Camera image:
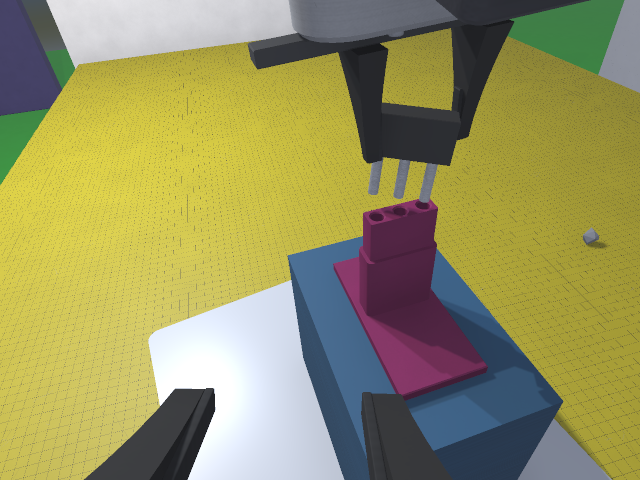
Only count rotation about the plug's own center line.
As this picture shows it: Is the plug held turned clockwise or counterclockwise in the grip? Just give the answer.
Clockwise
